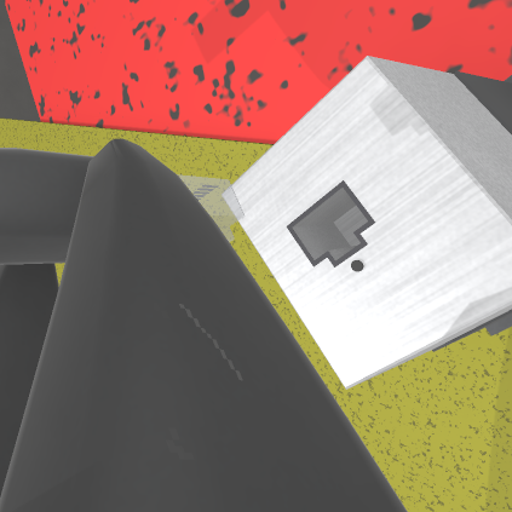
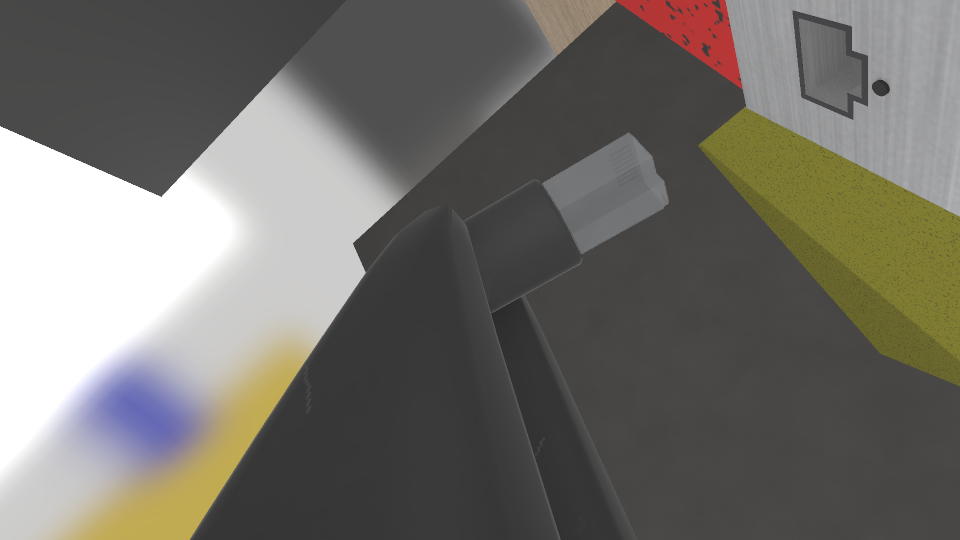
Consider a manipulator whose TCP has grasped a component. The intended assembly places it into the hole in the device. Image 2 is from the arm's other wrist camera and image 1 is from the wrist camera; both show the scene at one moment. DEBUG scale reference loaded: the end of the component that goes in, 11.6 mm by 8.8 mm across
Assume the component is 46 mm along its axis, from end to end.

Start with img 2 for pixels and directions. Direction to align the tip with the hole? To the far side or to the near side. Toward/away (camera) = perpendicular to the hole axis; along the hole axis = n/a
Near side

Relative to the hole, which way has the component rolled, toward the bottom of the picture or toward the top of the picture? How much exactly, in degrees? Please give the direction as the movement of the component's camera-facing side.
Down, 7°

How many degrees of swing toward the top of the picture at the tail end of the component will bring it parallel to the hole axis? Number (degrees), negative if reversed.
-5

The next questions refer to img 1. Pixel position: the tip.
(211,215)

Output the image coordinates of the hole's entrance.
(328,224)

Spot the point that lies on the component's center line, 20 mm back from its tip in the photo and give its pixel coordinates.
(121,212)

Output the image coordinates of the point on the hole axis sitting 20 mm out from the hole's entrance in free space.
(262,233)

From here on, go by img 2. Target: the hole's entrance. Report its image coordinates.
(823,66)

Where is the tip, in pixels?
(648,170)

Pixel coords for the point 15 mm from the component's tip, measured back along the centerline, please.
(560,220)

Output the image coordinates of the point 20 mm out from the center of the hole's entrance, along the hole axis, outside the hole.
(691,155)

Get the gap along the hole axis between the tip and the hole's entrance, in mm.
24.0 mm

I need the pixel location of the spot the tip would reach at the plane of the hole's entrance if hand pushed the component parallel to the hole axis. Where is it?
(790,74)

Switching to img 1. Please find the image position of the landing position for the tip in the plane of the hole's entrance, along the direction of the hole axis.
(293,208)

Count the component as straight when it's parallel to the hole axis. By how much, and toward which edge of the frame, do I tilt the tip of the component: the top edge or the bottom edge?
5° toward the top edge

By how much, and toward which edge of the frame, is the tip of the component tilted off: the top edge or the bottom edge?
5° toward the bottom edge
